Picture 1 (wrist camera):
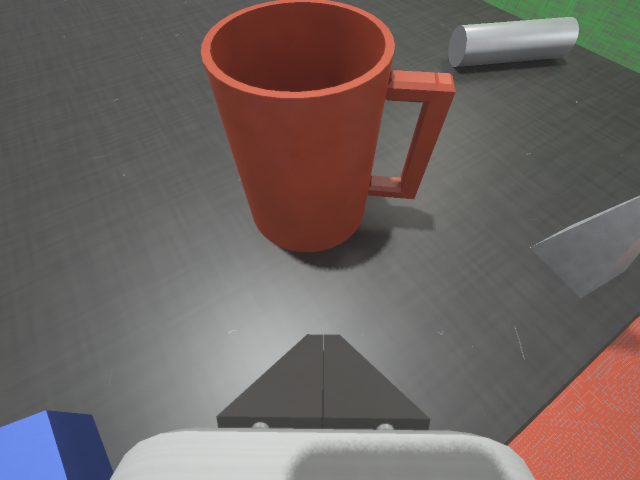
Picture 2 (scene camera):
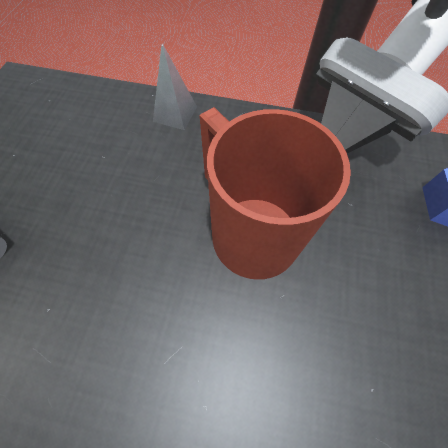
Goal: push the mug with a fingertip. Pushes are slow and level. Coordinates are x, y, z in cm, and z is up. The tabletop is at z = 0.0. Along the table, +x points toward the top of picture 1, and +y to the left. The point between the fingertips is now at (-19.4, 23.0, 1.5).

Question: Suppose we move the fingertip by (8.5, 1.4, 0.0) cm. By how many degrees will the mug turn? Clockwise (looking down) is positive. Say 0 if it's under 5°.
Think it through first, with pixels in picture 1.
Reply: The push goes from (323, 344) to (299, 203).
In picture 1, it goes mostly up.
The center of mass is at (316, 153). Projected to the push's height, it's at (317, 189).
The push's line passes left of the center of mass.
Pushing up, left of the center of mass, turns it clockwise.
Answer: 13

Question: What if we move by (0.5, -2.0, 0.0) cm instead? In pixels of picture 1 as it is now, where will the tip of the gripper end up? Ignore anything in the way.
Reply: (364, 332)

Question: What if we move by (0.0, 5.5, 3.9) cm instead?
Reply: (174, 318)

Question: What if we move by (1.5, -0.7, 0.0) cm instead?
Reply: (336, 313)
